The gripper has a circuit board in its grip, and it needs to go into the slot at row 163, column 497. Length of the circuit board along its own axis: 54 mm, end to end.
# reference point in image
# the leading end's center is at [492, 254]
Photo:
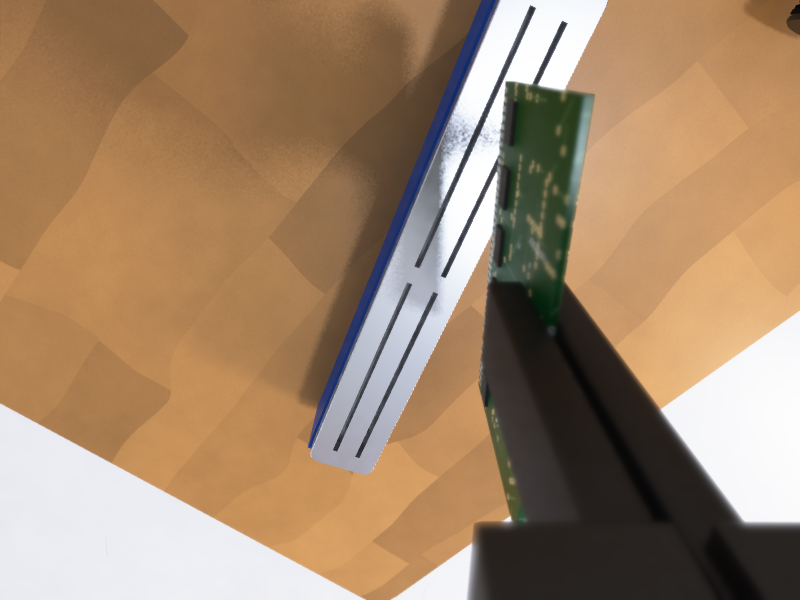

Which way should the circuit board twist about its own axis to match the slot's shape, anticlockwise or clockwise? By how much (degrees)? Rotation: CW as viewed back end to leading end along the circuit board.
clockwise, 22°
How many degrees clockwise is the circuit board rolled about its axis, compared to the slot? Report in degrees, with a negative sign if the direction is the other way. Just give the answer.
-22
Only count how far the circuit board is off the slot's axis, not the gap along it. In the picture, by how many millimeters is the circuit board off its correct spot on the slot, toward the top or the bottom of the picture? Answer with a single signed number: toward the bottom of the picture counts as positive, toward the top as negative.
+17.1 mm
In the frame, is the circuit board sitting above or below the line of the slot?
Below
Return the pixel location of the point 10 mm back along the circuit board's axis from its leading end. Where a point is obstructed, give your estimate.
[499, 268]
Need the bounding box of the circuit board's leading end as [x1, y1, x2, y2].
[478, 89, 510, 378]
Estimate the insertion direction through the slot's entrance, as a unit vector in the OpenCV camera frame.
[0.00, -0.44, 0.90]
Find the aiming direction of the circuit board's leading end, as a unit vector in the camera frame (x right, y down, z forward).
[0.00, -0.44, 0.90]
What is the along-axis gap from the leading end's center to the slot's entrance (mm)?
37.8 mm
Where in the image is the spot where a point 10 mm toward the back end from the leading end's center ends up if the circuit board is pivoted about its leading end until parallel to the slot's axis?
[499, 268]
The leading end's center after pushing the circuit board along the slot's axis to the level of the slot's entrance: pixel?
[473, 214]
